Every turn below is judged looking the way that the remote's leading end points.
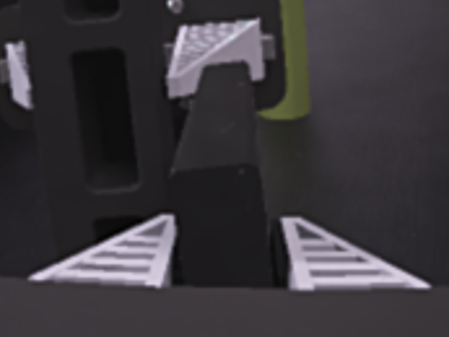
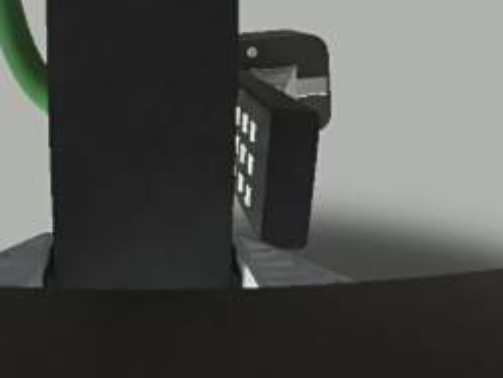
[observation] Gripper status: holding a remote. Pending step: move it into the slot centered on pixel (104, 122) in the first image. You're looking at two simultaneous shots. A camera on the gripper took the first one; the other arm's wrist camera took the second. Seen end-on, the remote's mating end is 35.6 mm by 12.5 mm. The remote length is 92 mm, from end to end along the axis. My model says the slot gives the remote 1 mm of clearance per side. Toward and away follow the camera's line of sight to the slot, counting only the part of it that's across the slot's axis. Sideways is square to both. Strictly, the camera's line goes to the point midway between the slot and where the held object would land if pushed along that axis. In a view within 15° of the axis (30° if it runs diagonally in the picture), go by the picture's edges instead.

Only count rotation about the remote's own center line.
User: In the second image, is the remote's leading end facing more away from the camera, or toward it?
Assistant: Toward
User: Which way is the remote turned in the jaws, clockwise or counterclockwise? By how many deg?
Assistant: Counterclockwise, 8.0 degrees
